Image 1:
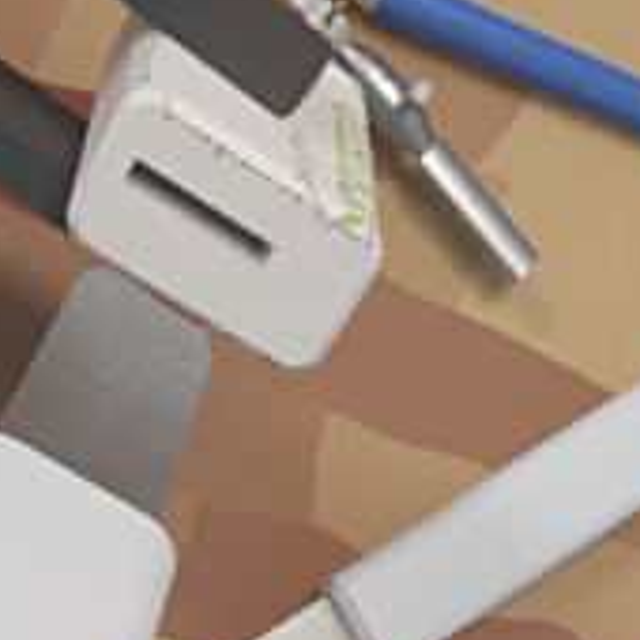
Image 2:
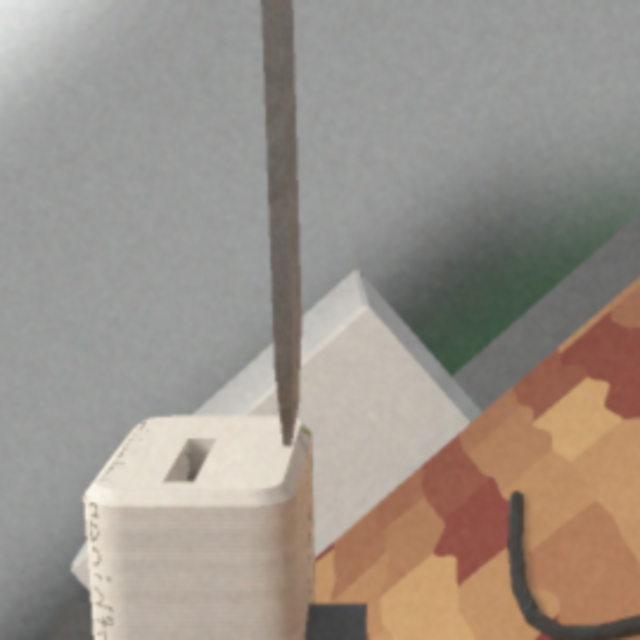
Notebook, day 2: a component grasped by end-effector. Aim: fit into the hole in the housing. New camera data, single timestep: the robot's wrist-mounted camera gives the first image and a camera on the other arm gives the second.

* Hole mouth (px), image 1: (200, 214)
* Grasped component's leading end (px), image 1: (152, 301)
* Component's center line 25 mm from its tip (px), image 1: (118, 382)
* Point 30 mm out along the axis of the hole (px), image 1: (190, 319)
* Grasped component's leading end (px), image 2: (291, 424)
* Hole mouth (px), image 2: (190, 459)
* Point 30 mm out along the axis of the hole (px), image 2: (176, 152)
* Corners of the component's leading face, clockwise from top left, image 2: (290, 403), (299, 403), (291, 446), (282, 446)
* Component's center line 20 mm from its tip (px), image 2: (285, 223)
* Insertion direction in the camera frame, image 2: [0.00, 0.95, 0.32]
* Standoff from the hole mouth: 4 mm
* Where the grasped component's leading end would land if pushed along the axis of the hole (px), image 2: (292, 460)
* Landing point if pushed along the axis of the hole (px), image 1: (154, 289)
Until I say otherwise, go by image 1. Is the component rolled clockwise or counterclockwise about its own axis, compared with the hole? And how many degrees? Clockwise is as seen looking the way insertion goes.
1° counterclockwise
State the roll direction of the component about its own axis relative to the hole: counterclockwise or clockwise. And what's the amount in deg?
1° counterclockwise
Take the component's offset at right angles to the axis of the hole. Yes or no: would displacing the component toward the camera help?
Yes
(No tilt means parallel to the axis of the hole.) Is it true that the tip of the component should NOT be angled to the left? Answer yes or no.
no
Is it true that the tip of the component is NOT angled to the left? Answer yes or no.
yes
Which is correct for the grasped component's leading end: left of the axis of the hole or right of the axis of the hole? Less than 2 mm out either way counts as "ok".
Left
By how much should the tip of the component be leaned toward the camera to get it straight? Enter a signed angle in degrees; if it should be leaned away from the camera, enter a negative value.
2°
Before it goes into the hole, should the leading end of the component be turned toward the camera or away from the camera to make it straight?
toward
